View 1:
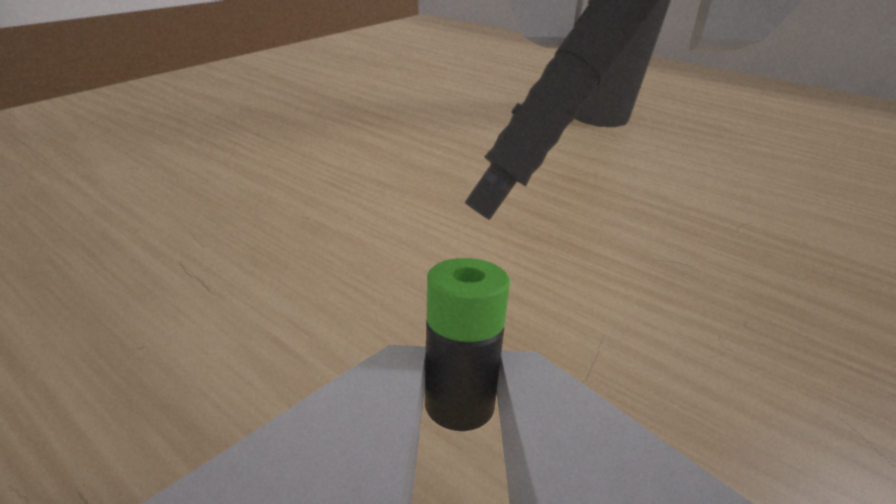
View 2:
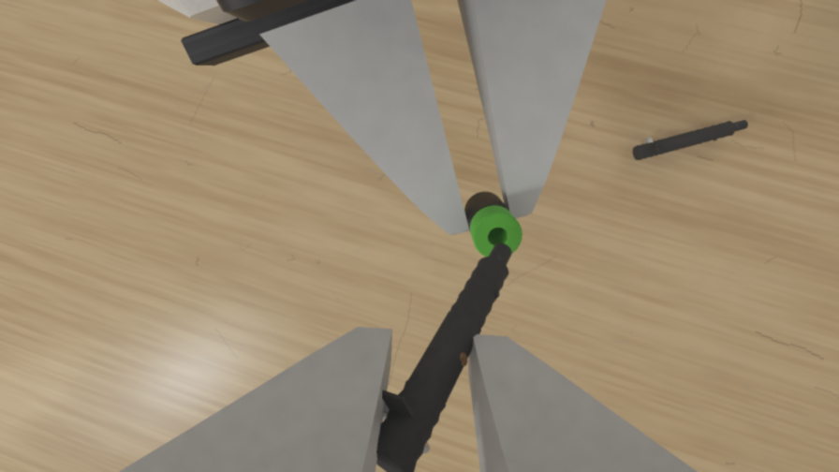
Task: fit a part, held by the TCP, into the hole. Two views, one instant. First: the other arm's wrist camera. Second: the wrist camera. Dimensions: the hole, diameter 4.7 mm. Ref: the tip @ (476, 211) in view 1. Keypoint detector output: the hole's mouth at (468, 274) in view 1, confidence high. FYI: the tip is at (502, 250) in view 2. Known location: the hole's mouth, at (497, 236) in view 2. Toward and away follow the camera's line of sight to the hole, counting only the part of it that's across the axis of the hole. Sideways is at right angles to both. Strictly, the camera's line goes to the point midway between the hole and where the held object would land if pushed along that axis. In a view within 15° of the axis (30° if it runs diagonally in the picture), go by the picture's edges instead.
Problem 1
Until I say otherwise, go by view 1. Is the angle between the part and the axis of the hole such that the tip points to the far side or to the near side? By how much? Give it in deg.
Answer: near side, 15°
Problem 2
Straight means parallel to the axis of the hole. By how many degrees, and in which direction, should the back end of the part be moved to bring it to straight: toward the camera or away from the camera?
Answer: 15°, toward the camera
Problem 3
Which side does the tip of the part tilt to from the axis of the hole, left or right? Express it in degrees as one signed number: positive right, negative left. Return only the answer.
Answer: -31
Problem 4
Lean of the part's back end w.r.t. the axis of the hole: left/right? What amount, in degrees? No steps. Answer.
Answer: right, 31°
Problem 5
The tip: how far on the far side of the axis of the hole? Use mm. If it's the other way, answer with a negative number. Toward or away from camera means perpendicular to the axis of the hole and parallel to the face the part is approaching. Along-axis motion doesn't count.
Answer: 0
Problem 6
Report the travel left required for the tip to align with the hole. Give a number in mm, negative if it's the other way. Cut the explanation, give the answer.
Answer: 0
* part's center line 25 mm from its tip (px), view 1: (595, 42)
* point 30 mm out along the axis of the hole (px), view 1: (485, 36)
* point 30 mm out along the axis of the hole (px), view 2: (528, 295)
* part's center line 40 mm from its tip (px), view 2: (413, 416)
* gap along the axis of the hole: 10 mm
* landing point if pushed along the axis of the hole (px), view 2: (495, 236)
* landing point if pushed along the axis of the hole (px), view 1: (472, 275)
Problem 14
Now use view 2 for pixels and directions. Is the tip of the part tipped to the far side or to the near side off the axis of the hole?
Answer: near side
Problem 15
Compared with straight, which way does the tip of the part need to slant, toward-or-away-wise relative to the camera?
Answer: Away from the camera
